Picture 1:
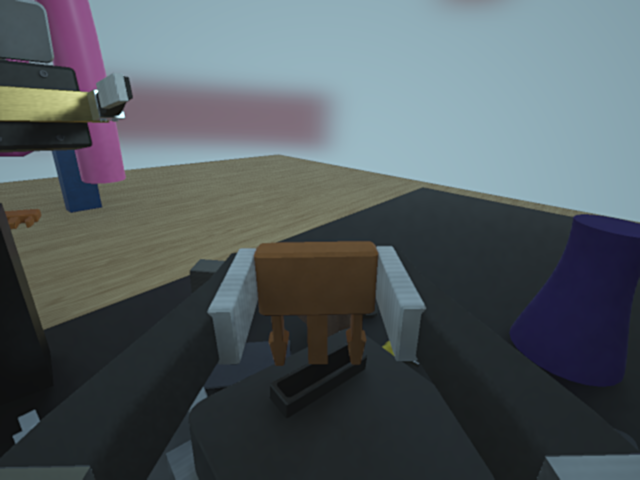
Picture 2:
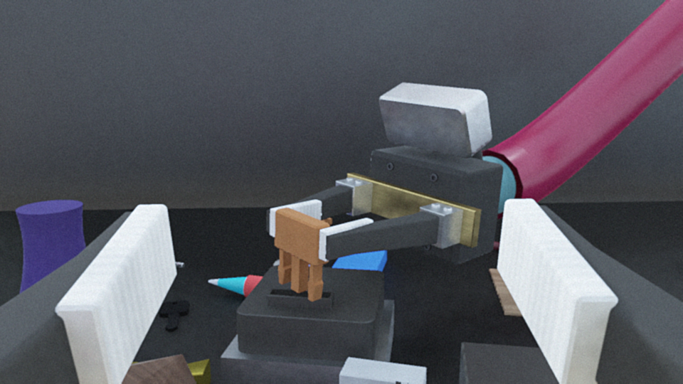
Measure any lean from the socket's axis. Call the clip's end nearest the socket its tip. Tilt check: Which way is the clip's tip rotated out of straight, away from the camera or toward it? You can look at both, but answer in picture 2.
The tip is rotated 3° away from the camera.
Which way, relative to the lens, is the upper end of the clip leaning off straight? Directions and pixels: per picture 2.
Toward the lens
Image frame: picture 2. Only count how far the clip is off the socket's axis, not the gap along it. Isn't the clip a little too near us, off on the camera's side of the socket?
Yes
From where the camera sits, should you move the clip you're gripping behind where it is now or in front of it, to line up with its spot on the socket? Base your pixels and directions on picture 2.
Behind
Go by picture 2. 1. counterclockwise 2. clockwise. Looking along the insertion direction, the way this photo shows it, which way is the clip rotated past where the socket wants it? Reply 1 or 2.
2
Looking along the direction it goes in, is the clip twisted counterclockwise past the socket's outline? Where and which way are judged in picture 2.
No.
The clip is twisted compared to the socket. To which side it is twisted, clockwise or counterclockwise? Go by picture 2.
Clockwise
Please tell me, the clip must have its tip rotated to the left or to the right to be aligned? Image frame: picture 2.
To the right.
